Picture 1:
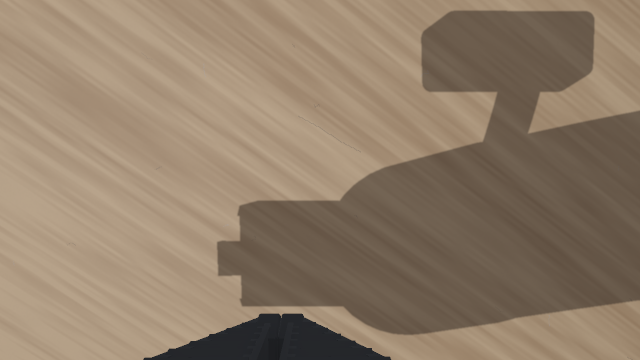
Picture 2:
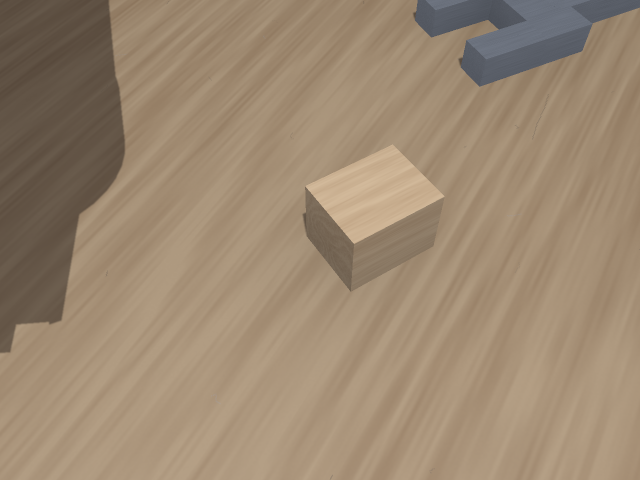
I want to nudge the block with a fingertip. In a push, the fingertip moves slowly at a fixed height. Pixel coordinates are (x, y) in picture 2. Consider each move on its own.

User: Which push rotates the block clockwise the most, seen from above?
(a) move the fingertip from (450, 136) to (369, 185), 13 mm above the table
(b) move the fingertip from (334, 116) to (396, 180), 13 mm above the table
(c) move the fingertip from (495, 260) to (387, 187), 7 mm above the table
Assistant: (b)

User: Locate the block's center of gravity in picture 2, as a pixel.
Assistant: (371, 217)
